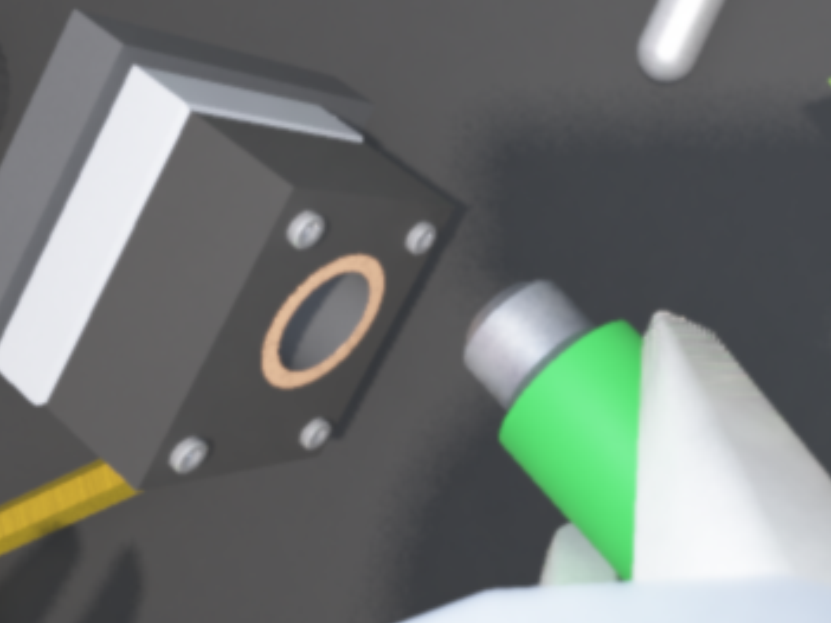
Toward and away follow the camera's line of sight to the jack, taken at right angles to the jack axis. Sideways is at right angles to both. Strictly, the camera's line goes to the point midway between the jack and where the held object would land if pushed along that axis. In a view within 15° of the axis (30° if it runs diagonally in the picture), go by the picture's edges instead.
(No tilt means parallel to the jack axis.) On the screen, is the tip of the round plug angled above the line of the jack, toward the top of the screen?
Yes
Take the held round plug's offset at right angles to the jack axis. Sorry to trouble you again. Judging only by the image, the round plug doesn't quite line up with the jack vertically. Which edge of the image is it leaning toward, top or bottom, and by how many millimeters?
Top, 15.6 mm
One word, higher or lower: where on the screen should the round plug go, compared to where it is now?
lower
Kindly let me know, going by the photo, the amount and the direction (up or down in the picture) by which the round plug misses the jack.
Up, 15.6 mm
